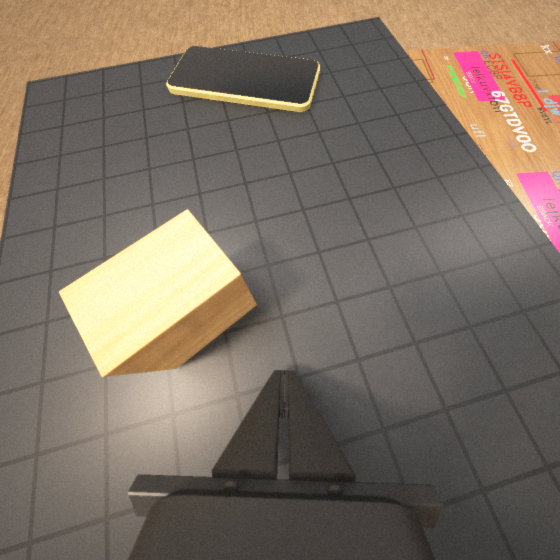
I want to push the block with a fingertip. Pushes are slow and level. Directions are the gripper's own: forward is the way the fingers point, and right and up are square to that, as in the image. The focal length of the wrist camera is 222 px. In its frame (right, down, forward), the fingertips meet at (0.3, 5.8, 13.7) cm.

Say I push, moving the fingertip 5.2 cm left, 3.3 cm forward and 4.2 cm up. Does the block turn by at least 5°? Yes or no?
Yes

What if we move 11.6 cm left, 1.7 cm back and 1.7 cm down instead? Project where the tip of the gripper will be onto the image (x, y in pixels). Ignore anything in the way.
(84, 413)

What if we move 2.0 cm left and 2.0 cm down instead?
(252, 397)
